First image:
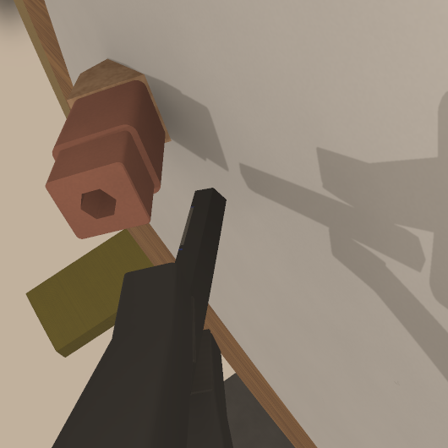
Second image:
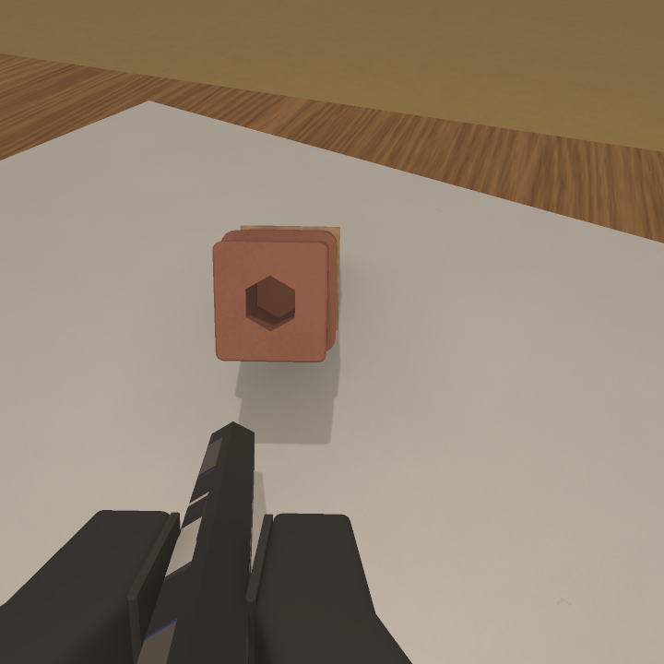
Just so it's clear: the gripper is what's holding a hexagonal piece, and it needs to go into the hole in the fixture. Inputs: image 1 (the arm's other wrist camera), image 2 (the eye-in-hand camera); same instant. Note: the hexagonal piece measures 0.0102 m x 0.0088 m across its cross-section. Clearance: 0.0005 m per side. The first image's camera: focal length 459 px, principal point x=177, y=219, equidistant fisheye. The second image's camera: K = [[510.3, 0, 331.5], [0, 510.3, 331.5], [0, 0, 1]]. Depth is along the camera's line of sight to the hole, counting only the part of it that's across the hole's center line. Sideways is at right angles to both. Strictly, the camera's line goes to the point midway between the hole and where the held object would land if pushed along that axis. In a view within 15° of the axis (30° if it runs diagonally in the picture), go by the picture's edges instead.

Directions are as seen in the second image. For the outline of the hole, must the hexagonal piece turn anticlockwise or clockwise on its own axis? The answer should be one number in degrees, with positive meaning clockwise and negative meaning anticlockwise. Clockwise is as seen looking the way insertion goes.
0
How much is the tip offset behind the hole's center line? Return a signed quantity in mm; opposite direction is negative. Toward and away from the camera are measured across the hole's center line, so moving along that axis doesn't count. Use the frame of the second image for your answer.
+30.1
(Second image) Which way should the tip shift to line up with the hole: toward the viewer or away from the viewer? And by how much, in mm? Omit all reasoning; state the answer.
30.1 mm toward
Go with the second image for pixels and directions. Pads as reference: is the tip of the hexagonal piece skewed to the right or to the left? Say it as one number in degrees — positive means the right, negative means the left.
-8
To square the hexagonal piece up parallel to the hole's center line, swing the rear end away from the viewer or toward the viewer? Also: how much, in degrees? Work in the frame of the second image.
10° away
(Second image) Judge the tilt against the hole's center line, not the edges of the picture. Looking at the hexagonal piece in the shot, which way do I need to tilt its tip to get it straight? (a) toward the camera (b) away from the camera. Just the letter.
a
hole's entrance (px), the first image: x=98, y=204
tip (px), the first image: x=208, y=202
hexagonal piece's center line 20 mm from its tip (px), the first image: x=198, y=248
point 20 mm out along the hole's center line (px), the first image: x=86, y=255
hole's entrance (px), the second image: x=270, y=303
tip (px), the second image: x=233, y=445
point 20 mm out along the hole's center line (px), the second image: x=255, y=322
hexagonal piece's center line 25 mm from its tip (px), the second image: x=225, y=492
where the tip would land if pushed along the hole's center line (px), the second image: x=234, y=442
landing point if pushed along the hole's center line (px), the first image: x=208, y=200
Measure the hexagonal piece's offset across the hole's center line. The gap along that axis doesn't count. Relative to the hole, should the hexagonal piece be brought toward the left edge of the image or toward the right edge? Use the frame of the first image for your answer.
It should be brought toward the left edge.
